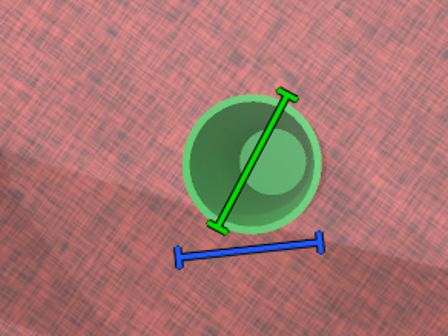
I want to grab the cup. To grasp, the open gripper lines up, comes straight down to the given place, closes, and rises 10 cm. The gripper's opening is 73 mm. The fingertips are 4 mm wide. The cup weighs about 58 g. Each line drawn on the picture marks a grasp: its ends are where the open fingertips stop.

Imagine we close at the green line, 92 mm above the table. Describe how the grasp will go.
It's held firmly, and lifts cleanly.
